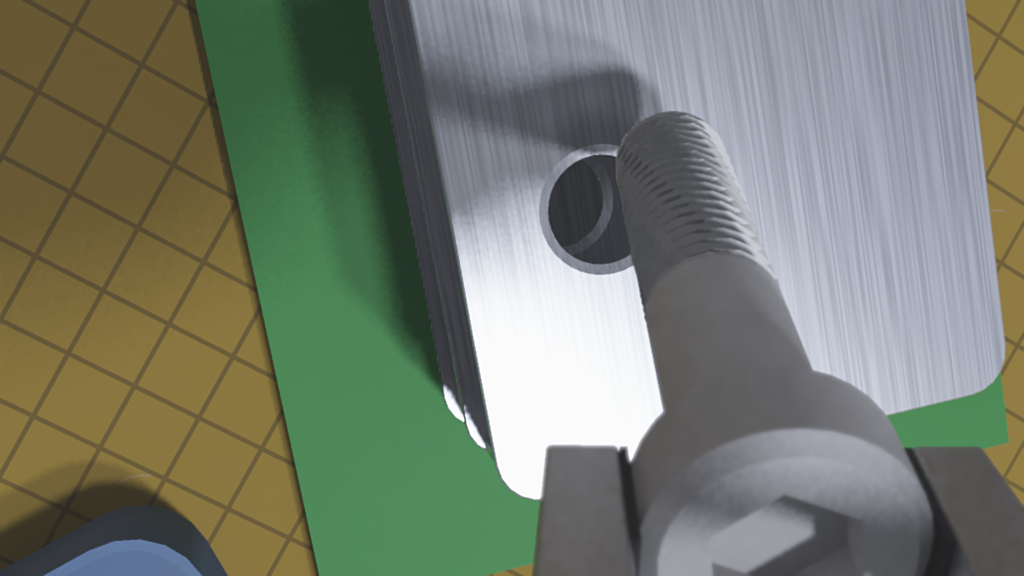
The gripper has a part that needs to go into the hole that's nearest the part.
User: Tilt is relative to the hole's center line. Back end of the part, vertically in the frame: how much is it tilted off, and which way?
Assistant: 23.0°, down
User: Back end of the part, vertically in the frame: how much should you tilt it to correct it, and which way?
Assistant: 23.0°, up
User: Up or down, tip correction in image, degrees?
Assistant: Down 23.0°
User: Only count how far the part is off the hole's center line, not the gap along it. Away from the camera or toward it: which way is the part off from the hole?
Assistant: away
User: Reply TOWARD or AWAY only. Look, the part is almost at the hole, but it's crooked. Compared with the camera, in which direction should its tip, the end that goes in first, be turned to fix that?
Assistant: TOWARD
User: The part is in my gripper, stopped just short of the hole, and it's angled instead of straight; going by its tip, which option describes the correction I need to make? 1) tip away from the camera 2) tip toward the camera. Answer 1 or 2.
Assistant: 2
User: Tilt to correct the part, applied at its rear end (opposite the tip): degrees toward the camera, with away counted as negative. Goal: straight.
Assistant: -8.3°
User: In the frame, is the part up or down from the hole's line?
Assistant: It's up from the line in the frame.
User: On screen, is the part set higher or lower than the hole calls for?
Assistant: higher
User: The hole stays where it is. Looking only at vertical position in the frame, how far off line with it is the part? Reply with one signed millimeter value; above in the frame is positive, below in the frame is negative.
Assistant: +11 mm
